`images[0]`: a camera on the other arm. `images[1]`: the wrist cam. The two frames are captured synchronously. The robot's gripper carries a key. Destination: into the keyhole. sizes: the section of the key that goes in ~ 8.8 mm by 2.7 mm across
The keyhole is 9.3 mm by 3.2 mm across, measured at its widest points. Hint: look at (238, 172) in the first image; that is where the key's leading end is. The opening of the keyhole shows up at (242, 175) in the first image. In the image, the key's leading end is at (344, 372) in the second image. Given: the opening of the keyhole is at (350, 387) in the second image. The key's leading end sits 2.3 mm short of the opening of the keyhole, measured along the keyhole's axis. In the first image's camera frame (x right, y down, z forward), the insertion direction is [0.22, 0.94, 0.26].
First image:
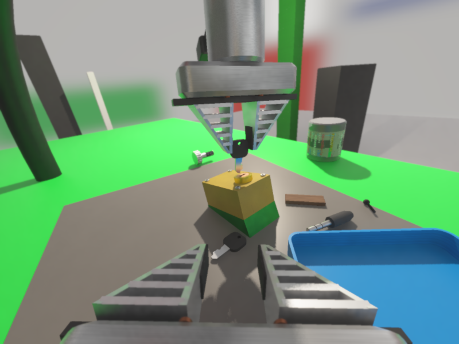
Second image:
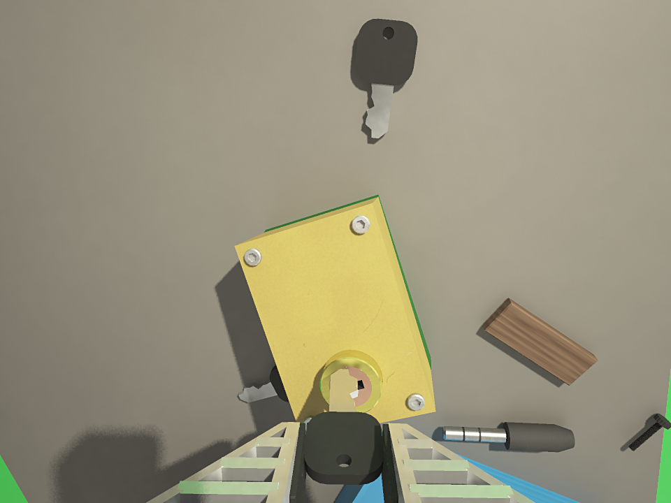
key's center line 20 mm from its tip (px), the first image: (239, 157)
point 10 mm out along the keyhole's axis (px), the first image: (240, 166)
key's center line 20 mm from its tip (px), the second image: (344, 417)
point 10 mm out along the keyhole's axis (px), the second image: (346, 401)
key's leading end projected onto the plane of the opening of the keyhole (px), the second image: (345, 369)
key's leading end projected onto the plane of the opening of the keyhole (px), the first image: (239, 174)
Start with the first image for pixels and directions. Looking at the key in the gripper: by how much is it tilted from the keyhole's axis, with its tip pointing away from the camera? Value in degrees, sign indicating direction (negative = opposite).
+12
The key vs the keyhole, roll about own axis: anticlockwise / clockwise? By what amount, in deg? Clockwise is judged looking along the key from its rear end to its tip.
19° clockwise
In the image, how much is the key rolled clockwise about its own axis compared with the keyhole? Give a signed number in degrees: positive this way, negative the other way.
+19
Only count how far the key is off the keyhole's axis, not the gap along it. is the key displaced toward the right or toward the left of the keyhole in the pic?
toward the left
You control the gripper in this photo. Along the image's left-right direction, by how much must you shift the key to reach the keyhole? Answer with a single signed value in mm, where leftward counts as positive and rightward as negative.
-3.8 mm
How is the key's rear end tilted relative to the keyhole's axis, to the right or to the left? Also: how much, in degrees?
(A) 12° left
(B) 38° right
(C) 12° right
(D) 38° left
C
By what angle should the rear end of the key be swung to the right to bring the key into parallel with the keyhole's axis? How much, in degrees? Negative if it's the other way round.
-12
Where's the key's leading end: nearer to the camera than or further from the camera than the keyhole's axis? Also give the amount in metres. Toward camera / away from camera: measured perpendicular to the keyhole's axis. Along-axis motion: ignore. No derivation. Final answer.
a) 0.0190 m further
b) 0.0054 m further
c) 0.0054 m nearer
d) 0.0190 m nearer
b
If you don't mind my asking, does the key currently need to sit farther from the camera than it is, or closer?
closer
